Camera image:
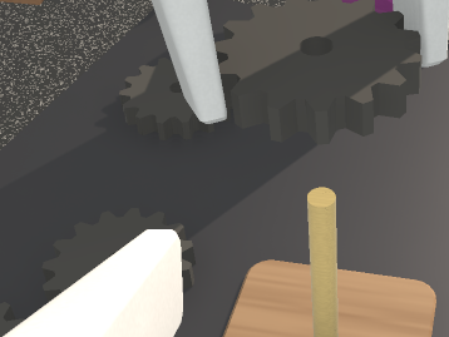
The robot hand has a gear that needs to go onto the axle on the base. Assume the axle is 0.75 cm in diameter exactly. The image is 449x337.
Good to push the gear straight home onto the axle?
Yes. It's lined up and straight, so push it straight on.
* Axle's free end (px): [321, 197]
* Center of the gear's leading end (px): [318, 77]
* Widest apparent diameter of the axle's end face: 29 px
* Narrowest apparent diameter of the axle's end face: 20 px
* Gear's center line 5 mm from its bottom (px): [317, 59]
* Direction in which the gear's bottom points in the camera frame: [0.01, 0.79, 0.61]
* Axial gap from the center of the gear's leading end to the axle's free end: 38.2 mm
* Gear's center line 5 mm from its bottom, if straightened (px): [317, 59]
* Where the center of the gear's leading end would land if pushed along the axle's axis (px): [322, 197]
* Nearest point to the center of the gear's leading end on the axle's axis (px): [317, 77]
